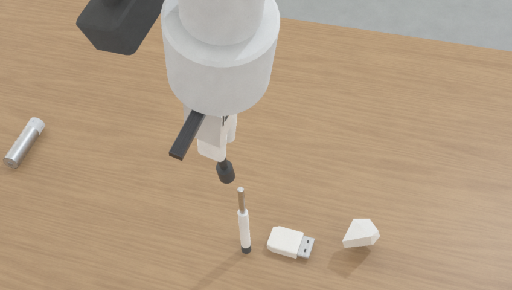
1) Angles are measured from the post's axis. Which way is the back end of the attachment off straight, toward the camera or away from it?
Toward the camera, by 12°.
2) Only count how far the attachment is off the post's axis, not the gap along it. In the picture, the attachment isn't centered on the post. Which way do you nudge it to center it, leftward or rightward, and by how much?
Rightward, 10 mm
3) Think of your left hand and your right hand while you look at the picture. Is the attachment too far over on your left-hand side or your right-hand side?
It's too far over on the left-hand side.
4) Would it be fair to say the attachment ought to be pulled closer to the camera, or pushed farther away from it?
pulled
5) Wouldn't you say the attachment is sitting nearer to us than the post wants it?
No
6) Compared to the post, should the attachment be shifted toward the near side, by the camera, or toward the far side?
Toward the near side, 6 mm.
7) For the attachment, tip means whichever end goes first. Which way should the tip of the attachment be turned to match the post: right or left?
Left
